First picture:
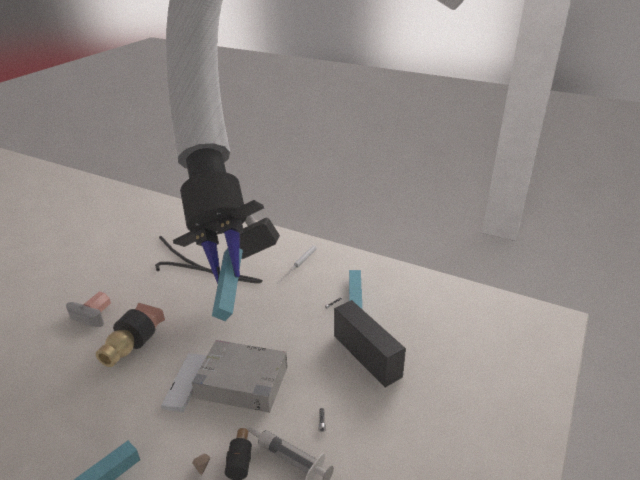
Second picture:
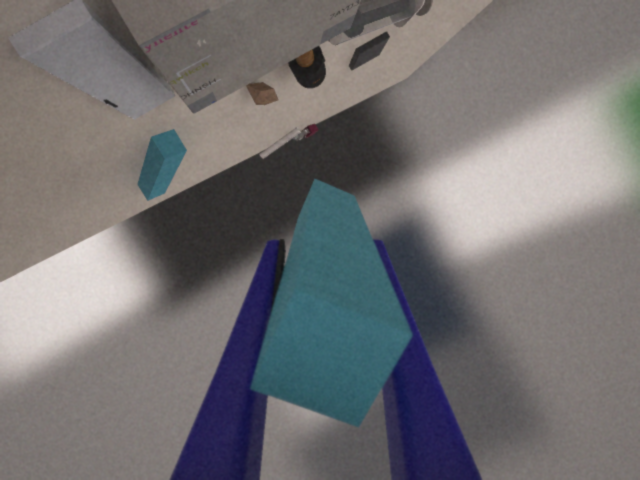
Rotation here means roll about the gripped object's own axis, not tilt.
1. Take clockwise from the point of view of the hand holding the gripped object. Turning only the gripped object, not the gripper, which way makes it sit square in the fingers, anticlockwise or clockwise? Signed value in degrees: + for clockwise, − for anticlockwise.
-24
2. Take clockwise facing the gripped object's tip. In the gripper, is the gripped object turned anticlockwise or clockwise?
Anticlockwise
